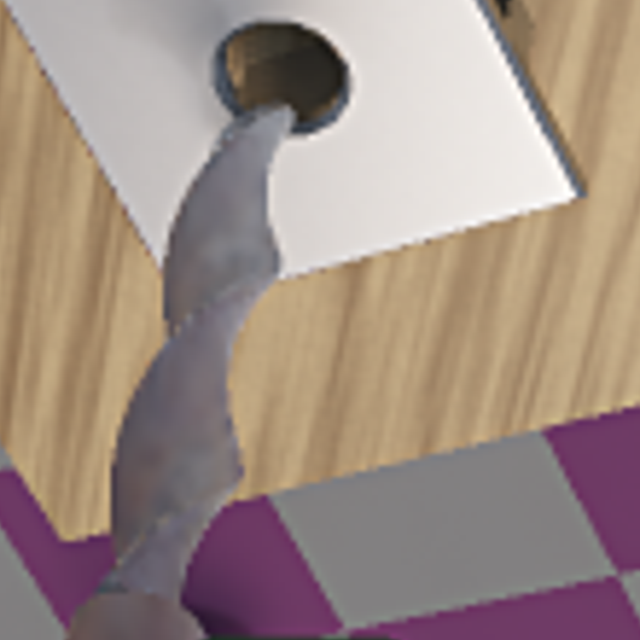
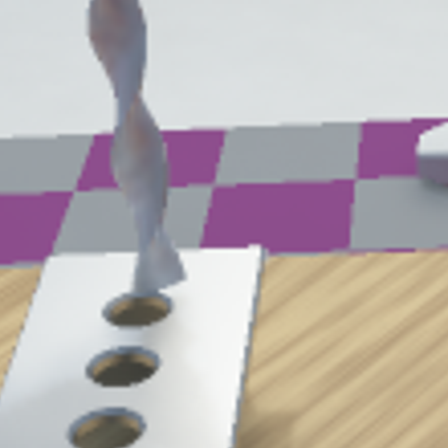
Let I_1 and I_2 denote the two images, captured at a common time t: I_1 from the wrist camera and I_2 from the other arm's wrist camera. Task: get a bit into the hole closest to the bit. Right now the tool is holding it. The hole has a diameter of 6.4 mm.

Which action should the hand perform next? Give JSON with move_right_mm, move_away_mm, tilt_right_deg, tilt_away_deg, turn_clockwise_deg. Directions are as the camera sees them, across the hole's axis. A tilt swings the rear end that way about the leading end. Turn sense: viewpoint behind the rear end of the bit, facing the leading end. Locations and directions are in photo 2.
{"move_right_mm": -2.6, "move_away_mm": -1.3, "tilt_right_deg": 2, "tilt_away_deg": -2, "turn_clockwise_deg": 0}
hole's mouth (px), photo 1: x=281, y=79
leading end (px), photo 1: x=251, y=136
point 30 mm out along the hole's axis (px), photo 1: x=167, y=466
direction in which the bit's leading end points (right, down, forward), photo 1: [0.19, -0.48, 0.85]
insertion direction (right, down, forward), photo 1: [0.23, -0.48, 0.85]
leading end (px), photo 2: x=159, y=283
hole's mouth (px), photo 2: x=137, y=308
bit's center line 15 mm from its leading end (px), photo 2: x=137, y=153
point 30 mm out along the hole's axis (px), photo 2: x=102, y=43
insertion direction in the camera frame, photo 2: [0.10, 0.93, 0.35]
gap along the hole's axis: 1.8 mm
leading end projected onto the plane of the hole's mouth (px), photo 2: x=161, y=299
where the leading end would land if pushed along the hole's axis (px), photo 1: x=257, y=116
